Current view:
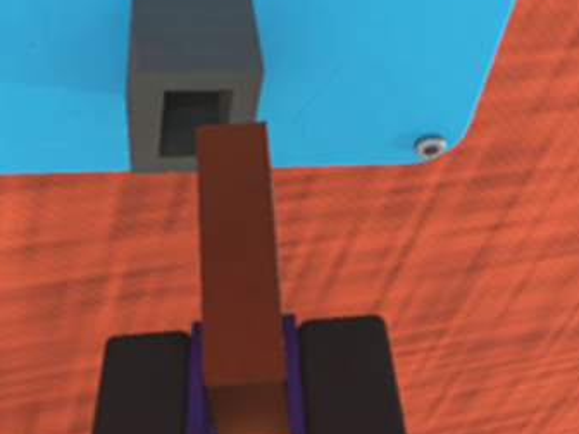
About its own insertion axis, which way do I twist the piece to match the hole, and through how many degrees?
Clockwise, through 11 degrees.
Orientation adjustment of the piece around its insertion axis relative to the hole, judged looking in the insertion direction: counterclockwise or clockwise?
clockwise
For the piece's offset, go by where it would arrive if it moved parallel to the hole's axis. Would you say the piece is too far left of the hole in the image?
No
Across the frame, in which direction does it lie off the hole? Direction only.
right
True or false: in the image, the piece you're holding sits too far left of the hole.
False
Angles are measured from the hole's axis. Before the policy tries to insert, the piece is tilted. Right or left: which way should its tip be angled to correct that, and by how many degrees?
Left, 4 degrees
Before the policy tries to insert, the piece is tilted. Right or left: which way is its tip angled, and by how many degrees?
Right, 4 degrees
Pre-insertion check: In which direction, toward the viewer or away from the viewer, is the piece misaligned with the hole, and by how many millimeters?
Toward the viewer, 4.4 mm
